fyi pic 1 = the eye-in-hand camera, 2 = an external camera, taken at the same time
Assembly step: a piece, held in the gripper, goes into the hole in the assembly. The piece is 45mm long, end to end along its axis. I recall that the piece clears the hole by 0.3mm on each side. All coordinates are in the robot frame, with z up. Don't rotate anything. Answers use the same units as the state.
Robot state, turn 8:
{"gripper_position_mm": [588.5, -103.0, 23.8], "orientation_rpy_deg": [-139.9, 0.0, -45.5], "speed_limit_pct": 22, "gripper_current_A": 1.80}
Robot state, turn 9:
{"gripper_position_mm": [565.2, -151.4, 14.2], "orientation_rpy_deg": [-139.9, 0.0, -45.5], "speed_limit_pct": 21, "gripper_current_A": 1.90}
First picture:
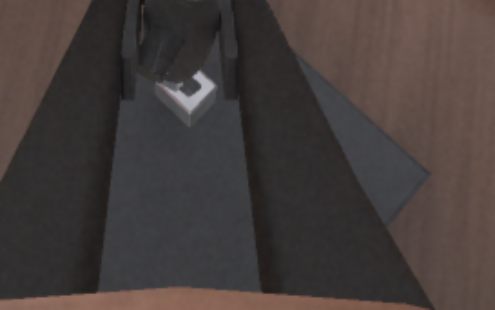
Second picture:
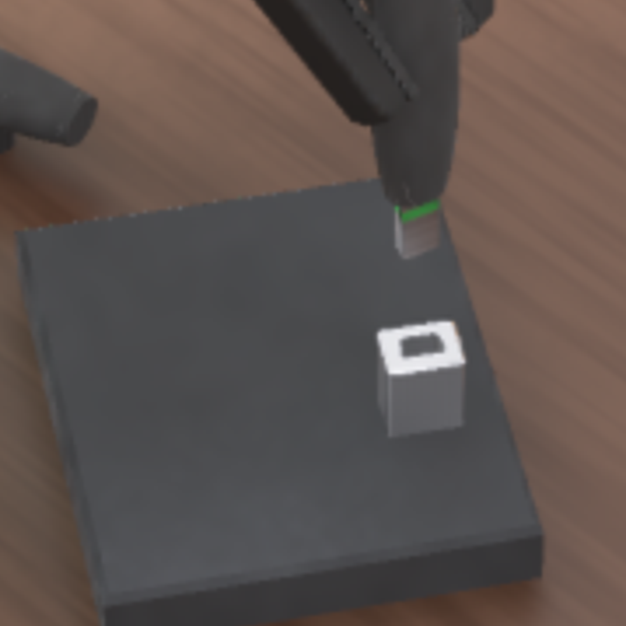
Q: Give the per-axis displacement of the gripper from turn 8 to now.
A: [-23.3, -48.4, -9.6]
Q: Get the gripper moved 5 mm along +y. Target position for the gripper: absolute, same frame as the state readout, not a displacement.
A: [565.2, -146.4, 14.2]
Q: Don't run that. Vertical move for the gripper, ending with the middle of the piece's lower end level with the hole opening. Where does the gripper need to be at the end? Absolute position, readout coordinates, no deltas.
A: [565.2, -151.4, 2.2]
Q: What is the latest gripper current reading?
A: 1.90 A
